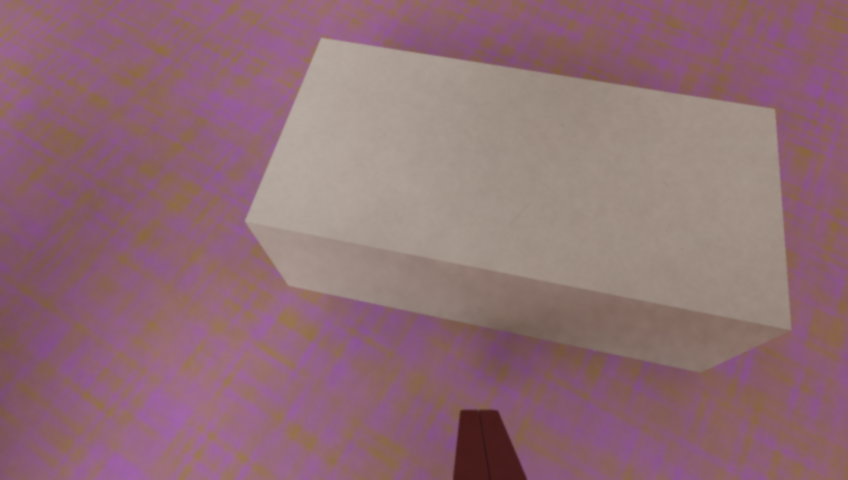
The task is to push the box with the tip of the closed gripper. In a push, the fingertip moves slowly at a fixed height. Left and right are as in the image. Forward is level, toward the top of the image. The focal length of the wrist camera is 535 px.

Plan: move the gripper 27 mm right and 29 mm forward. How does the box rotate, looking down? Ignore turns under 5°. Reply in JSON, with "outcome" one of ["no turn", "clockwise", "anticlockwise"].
{"outcome": "anticlockwise"}
